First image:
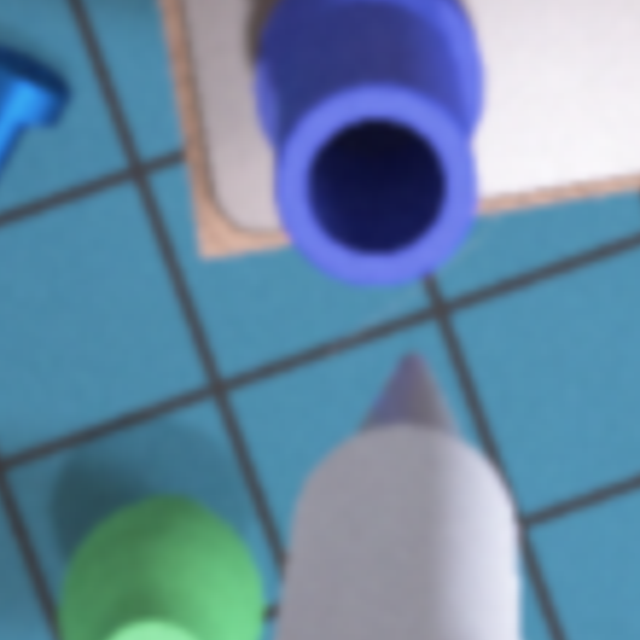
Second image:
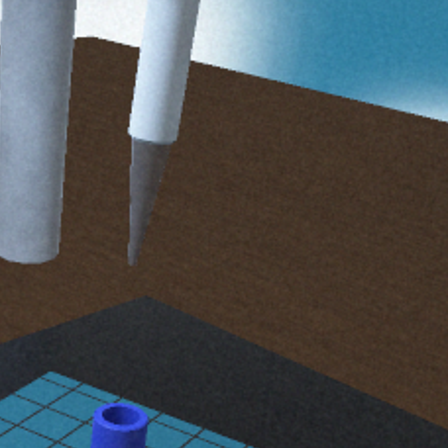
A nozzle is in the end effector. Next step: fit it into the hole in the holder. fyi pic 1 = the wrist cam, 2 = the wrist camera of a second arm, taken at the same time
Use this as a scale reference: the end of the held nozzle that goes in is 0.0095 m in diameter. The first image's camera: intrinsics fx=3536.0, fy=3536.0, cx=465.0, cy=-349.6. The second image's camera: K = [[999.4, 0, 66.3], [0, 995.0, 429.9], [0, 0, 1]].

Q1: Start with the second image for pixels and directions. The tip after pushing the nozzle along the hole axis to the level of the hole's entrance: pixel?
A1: (116, 417)
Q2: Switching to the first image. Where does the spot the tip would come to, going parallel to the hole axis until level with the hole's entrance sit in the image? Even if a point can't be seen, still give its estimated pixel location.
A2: (397, 186)
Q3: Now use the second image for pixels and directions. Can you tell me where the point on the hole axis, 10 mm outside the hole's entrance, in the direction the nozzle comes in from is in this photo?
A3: (124, 383)
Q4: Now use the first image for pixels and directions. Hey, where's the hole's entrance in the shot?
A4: (376, 186)
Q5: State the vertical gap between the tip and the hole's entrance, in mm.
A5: 44.4 mm
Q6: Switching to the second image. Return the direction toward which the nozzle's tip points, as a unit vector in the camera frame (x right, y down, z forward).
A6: [-0.11, 0.85, 0.51]
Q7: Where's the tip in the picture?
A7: (132, 263)
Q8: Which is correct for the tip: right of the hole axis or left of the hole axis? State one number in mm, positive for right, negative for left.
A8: -1.2
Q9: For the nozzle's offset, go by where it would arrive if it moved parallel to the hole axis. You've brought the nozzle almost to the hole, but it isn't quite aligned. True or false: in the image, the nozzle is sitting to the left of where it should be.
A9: True
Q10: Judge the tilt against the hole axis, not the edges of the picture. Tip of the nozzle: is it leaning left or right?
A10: Left.
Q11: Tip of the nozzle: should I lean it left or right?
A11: Right.
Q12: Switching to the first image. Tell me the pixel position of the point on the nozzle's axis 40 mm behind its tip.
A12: (400, 584)
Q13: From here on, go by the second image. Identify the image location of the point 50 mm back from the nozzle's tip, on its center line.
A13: (165, 55)
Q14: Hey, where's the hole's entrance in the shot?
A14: (121, 415)
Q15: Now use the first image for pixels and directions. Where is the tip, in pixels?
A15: (412, 367)
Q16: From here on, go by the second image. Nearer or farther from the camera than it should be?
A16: nearer
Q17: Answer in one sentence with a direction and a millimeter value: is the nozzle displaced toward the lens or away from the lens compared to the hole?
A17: It is displaced 1.0 mm toward the lens.
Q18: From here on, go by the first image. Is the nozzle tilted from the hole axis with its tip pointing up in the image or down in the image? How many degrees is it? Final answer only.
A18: down, 1.8°
